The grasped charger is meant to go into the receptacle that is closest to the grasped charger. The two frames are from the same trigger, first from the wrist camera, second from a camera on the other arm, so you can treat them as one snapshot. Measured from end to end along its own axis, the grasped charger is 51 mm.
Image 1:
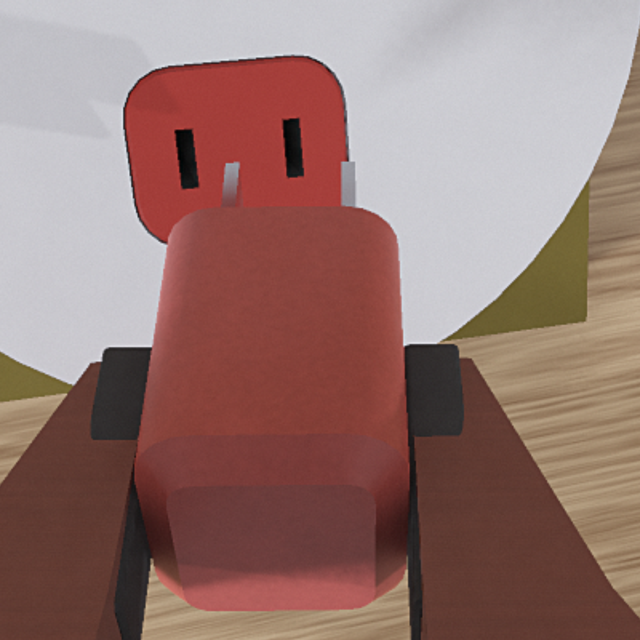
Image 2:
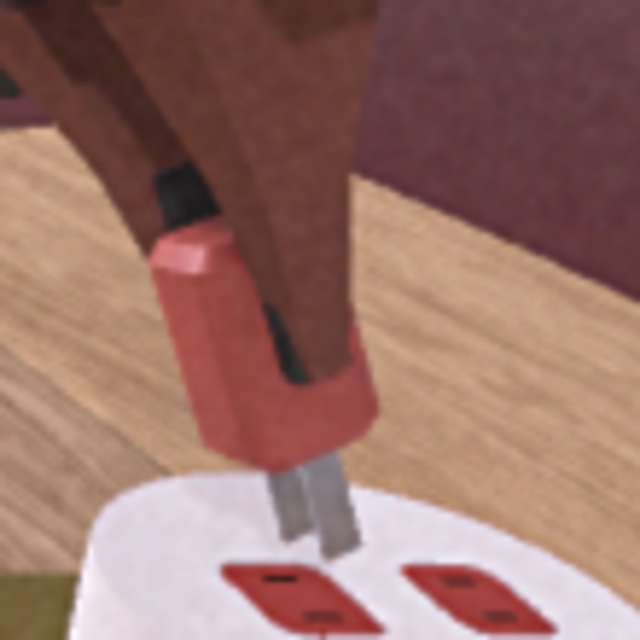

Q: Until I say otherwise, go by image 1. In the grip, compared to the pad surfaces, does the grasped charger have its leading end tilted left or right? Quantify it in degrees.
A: 0 deg

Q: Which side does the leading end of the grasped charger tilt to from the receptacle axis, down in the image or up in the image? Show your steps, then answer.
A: Leading end at (292, 184)
50 mm back along its center line: (276, 539)
If it were straight, that would be at (412, 315)
The difference has a component of 237.8 px down in the image
At about 11.49 px/mm, that's 237.8 / 11.49 = 20.7 mm
Its rear end leans asin(20.7 / 50) = 24° that way, so its leading end points up in the image
=> up

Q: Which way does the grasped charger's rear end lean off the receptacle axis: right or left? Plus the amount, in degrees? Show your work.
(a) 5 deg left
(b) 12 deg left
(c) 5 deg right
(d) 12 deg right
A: Leading end at (292, 184)
50 mm back along its center line: (276, 539)
If it were straight, that would be at (412, 315)
The difference has a component of 123.8 px left
At about 12.23 px/mm, that's 123.8 / 12.23 = 10.1 mm
Its rear end leans asin(10.1 / 50) = 12° that way, so its leading end points right
=> b

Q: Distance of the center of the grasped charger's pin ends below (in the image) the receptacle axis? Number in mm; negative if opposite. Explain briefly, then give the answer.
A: Leading end at (292, 184), receptacle at (240, 153)
Gap along the axis ≈ 11.1 mm
Pushed straight in, it lands at (275, 165)
Its miss has a component of 13.5 px down in the image
Scale that way ≈ 8.53 px/mm
Offset = 13.5 / 8.53 = 1.6 mm
=> 1.6
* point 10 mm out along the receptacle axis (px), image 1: (253, 169)
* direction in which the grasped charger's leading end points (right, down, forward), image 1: [-0.01, -0.75, 0.66]
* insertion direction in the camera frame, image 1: [-0.24, -0.40, 0.88]
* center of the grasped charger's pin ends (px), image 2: (322, 545)
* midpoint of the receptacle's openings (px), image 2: (302, 598)
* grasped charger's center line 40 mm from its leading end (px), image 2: (254, 297)
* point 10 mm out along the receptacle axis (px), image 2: (317, 540)
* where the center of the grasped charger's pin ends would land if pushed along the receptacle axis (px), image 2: (305, 610)

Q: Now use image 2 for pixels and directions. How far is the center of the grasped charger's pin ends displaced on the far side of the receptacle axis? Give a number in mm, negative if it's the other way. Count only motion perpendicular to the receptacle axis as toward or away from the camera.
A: -4.3

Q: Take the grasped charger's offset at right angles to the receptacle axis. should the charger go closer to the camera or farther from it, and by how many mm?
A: farther from the camera, 4.3 mm
